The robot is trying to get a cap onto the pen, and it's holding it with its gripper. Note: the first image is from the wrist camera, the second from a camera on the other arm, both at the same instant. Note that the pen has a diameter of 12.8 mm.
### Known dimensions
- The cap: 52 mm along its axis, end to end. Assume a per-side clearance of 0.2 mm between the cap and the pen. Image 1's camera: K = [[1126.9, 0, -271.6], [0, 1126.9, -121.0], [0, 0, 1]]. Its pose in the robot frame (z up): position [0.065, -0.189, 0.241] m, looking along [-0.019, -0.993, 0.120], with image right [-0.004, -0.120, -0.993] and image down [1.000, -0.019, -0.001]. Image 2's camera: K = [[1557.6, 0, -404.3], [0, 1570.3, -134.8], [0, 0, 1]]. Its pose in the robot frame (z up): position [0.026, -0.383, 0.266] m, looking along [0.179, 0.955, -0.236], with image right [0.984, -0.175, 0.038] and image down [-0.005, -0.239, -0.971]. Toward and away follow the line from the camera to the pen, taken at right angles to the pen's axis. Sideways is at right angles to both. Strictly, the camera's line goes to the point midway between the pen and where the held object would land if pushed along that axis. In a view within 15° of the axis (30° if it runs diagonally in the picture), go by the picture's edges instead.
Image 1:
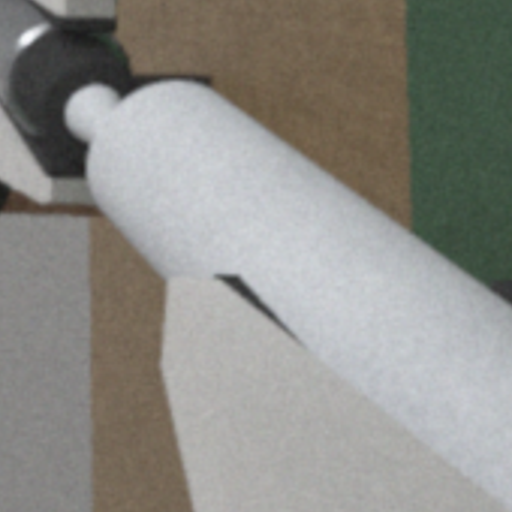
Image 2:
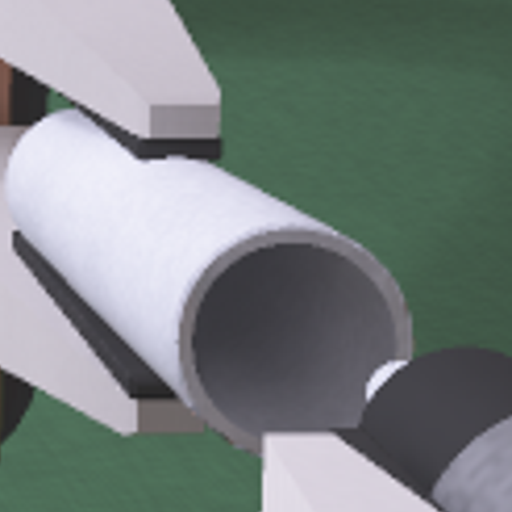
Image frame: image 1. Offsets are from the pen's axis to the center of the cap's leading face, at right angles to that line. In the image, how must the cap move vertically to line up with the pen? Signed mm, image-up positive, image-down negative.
-2 mm
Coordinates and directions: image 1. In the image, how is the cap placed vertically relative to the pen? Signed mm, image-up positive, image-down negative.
+2 mm
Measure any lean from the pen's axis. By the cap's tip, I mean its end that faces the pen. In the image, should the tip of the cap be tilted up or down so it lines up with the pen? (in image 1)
down
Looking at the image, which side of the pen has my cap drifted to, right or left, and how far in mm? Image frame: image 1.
Right, 1 mm
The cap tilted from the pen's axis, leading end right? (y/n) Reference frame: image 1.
No
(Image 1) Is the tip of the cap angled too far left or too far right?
Too far left
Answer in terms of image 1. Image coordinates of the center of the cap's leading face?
(164, 157)
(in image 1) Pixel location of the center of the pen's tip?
(115, 137)
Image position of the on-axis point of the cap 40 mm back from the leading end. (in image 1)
(493, 452)
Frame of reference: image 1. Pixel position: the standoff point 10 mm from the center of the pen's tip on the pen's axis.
(150, 178)
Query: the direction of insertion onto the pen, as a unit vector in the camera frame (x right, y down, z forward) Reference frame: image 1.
[0.00, -0.17, 0.99]
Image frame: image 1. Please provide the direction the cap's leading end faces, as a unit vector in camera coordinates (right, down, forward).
[-0.13, -0.21, 0.97]
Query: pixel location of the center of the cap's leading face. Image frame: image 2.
(294, 344)
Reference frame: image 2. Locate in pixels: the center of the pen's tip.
(399, 392)
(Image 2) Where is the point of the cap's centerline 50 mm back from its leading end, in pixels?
(90, 191)
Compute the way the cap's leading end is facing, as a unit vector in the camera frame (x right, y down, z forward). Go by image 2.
[-0.05, -0.01, -1.00]
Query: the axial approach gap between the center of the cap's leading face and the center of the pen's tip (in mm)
10 mm
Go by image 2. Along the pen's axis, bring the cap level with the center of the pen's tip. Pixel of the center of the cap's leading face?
(364, 413)
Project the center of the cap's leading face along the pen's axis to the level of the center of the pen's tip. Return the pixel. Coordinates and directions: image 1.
(129, 119)
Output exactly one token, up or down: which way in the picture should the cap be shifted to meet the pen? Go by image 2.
up
